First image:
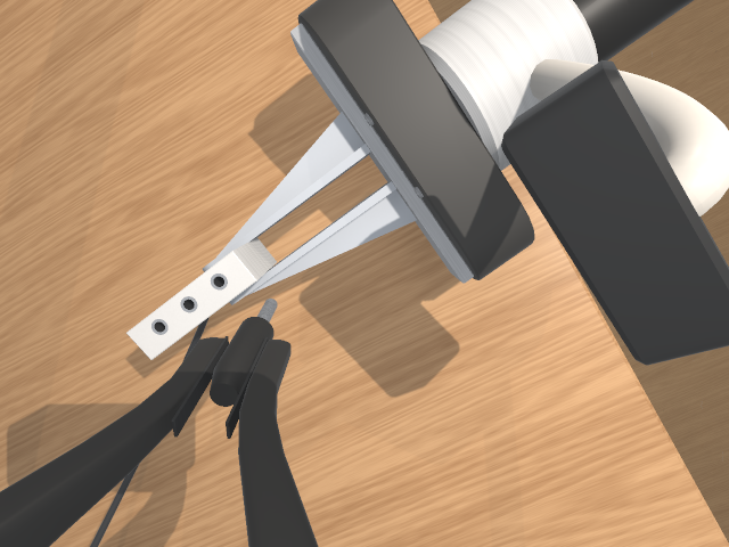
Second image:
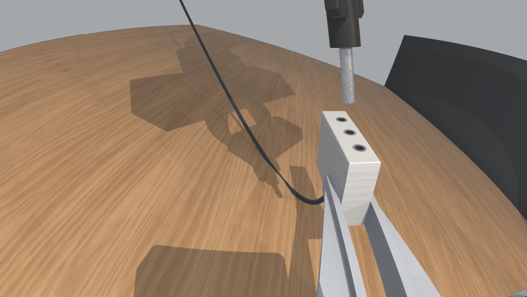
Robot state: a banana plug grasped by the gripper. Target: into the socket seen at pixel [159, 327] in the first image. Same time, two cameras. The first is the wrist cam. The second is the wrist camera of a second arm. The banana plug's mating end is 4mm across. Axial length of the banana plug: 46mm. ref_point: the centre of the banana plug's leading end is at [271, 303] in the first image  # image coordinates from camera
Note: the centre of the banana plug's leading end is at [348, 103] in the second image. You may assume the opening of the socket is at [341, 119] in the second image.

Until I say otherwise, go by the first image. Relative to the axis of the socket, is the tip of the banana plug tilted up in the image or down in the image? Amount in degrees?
up, 9.3°
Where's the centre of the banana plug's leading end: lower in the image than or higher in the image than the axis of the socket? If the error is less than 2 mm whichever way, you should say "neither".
higher
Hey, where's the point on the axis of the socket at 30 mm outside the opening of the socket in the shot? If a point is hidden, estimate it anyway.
[115, 358]
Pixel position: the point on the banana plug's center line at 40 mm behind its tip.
[231, 379]
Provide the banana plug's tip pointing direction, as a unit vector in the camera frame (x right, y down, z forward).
[0.01, -0.37, 0.93]
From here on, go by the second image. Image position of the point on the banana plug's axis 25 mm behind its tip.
[343, 23]
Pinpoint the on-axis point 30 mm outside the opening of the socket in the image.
[347, 65]
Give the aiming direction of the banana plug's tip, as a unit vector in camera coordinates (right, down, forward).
[0.14, 0.91, 0.40]
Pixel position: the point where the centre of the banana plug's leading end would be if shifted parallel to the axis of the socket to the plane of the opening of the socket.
[338, 178]
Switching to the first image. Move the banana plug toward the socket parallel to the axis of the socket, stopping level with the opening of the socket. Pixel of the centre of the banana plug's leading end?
[288, 281]
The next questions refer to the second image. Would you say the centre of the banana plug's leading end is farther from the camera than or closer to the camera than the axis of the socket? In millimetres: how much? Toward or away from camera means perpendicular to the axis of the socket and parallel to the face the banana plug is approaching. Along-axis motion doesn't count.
closer, 54.3 mm
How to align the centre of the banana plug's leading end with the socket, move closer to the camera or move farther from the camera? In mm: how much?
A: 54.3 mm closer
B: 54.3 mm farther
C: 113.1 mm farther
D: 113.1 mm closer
B
